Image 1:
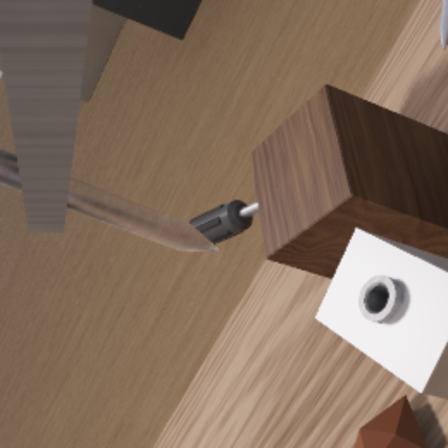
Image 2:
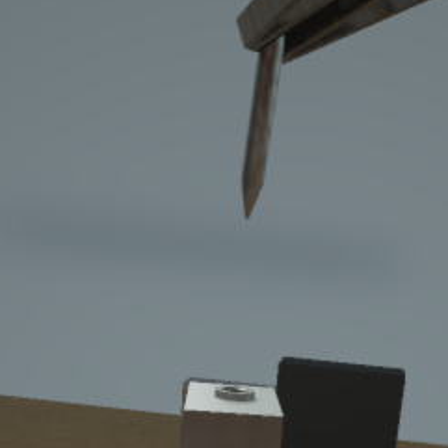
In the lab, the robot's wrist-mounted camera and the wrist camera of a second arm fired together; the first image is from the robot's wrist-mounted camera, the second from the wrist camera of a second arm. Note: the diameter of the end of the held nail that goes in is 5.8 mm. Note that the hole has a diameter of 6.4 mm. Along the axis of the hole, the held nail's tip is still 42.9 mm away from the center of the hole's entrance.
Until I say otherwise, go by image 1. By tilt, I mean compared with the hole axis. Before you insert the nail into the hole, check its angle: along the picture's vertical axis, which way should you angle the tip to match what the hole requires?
Up

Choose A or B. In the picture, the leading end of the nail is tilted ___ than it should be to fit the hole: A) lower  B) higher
A

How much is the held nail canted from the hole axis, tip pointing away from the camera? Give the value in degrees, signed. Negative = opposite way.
4
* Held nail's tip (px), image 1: (217, 249)
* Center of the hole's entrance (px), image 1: (376, 298)
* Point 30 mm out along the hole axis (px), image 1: (268, 265)
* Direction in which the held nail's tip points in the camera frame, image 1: [0.85, 0.31, 0.42]
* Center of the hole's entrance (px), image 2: (234, 389)
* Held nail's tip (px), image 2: (246, 219)
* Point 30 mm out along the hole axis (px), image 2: (242, 272)
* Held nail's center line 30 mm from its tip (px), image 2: (265, 85)
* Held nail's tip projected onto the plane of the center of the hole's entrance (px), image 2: (234, 389)
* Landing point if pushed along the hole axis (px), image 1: (376, 297)
